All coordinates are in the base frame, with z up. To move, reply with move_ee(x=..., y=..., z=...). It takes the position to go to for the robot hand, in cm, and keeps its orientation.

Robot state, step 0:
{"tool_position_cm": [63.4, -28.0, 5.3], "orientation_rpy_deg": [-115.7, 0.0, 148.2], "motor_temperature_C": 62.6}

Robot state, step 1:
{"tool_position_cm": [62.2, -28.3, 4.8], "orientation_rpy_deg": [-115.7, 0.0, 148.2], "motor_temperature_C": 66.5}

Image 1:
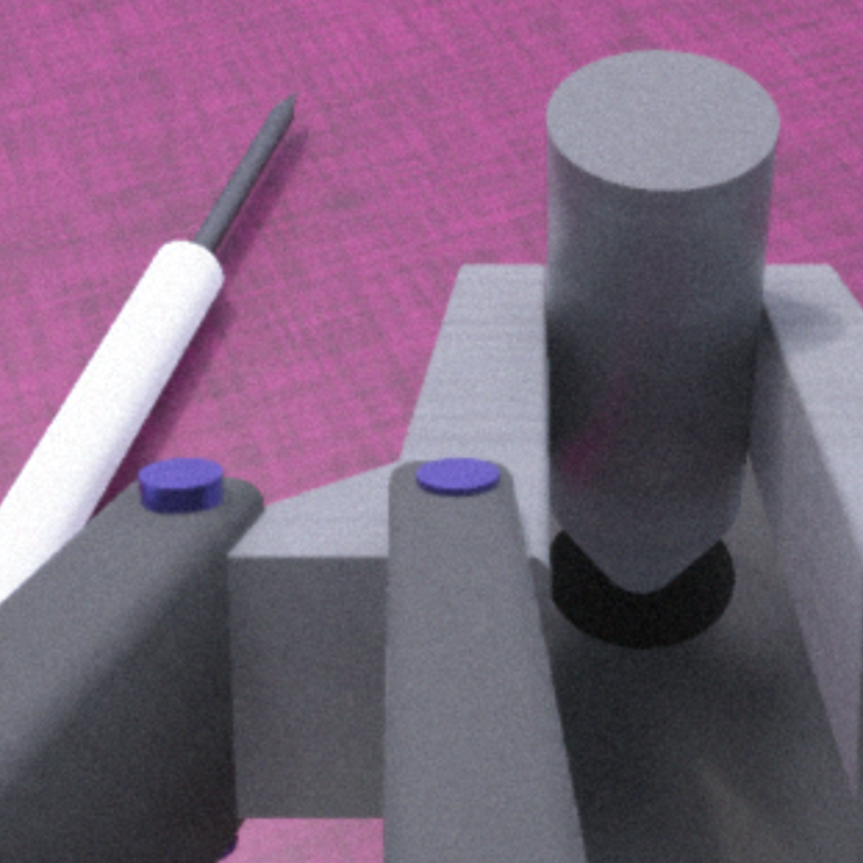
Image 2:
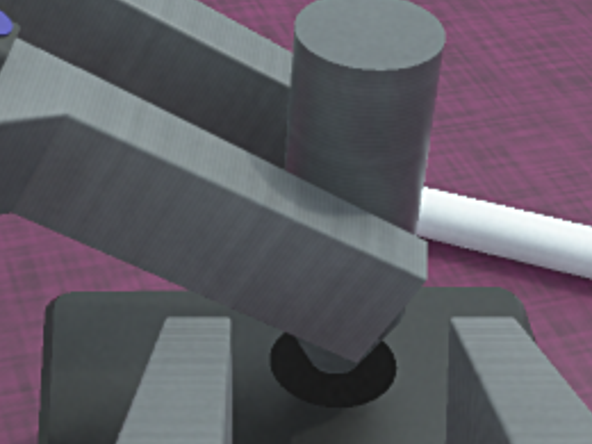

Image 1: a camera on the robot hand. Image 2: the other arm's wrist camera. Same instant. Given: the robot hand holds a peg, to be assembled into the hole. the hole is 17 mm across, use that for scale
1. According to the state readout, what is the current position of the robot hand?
[62.2, -28.3, 4.8]
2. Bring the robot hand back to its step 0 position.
move_ee(x=63.4, y=-28.0, z=5.3)
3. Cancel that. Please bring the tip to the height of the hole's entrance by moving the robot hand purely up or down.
move_ee(x=62.2, y=-28.3, z=4.7)
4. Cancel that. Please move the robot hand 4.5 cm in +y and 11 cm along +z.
move_ee(x=62.2, y=-23.8, z=15.8)
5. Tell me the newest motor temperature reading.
66.5 C
